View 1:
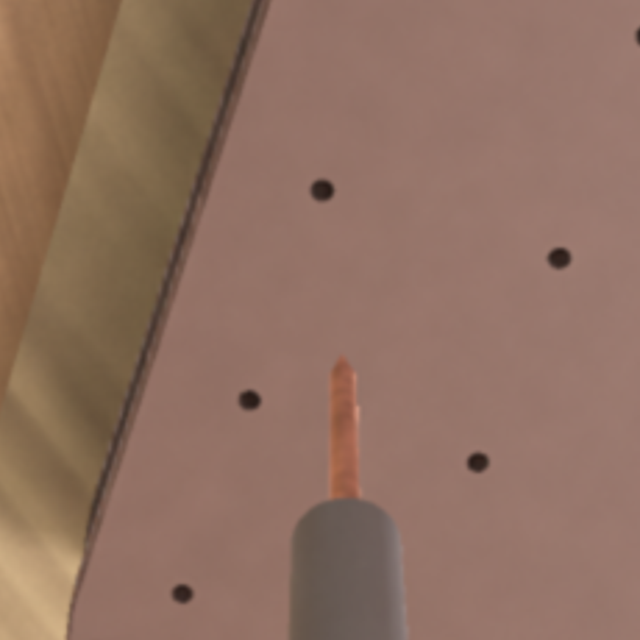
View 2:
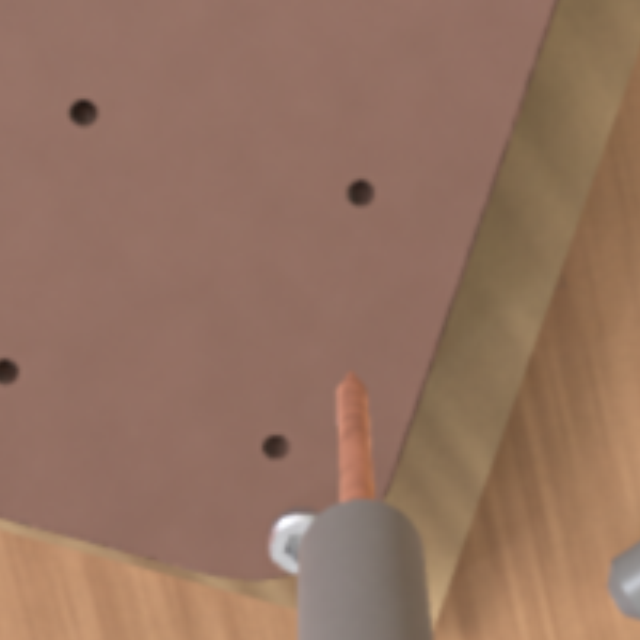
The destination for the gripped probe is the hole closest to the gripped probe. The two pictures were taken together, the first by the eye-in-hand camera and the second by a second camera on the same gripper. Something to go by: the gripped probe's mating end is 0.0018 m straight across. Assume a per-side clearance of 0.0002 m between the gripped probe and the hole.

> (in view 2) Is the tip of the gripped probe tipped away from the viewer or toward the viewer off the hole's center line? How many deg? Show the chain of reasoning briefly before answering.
Tip at (351, 373)
20 mm back along its center line: (360, 546)
If it were straight, that would be at (360, 546)
The difference has a component of 0.0 px away from the viewer
At about 17.7 px/mm, that's 0.0 / 17.7 = 0.0 mm
Its back end leans asin(0.0 / 20) = 0° that way
=> 0°
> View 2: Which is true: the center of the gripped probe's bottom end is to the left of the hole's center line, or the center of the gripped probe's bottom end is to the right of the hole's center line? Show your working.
Tip at (351, 373), hole at (360, 193)
Gap along the axis ≈ 28.5 mm
Pushed straight in, it lands at (342, 204)
Its miss has a component of 19.3 px to the left
Scale that way ≈ 13.23 px/mm
Offset = 19.3 / 13.23 = 1.5 mm
=> left
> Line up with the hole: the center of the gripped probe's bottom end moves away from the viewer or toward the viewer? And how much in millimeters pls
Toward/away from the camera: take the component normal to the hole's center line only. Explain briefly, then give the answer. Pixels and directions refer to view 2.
View 2: tip at (351, 373), hole at (360, 193)
View 1: tip at (342, 356), hole at (322, 190)
Let g be the gap along the axis, d the offset away from view 2's camera, and s the offset to the right in view 2
s ≈ -1.5 mm
In view 2 it looks 10.8 mm out along the axis: 0.35 g + 0.93 d + 0.01 s = 10.8
In view 1 it looks 11.5 mm out along the axis: 0.43 g - 0.9 d + 0.06 s = 11.5
Solving: g = 28.7 mm, d = 0.8 mm
=> toward, 0.8 mm
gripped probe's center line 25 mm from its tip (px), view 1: (346, 589)
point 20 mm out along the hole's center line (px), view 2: (369, 302)
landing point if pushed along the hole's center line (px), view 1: (338, 181)
